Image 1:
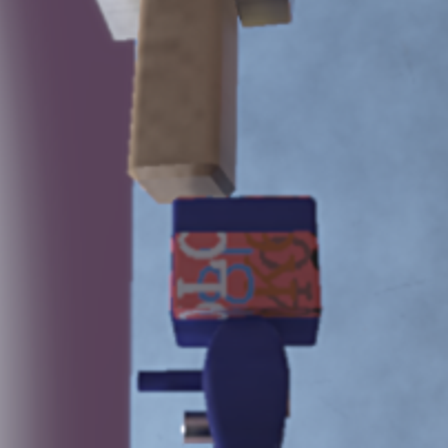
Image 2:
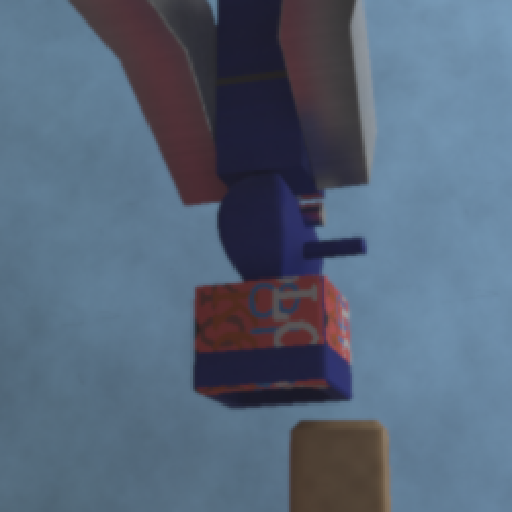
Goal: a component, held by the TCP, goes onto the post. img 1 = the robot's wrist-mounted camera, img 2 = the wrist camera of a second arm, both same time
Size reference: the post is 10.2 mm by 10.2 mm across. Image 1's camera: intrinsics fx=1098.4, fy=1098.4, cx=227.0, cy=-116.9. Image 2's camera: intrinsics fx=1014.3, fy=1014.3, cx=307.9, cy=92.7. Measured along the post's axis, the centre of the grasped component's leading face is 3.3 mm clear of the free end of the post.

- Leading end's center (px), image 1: [244, 220]
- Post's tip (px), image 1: [182, 190]
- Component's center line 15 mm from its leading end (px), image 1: [246, 370]
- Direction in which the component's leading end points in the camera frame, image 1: [0.00, -0.80, 0.60]
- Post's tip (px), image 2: [337, 426]
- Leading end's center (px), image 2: [276, 396]
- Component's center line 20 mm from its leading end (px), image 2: [272, 220]
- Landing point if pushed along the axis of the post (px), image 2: [275, 427]
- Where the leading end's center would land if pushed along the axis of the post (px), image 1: [244, 190]
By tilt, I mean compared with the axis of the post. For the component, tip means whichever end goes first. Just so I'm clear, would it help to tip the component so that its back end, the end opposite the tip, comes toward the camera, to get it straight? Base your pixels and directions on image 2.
No
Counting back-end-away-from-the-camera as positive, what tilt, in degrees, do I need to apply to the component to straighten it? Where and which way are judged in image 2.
2 degrees
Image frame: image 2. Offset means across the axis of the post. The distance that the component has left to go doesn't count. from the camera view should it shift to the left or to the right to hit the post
to the right
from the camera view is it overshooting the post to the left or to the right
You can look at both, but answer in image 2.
to the left
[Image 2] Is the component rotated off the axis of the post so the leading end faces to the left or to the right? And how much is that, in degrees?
2° right
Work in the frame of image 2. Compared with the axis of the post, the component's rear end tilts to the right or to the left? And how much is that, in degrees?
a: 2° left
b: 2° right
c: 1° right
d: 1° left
a
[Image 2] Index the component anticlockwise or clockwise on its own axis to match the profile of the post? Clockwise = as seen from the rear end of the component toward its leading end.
Anticlockwise
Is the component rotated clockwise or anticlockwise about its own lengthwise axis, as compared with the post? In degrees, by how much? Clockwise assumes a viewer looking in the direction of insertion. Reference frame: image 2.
13° clockwise
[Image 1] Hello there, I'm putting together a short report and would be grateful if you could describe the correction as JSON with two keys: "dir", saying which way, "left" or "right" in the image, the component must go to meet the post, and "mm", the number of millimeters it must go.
{"dir": "left", "mm": 7}
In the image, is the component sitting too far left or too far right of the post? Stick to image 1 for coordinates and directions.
Right
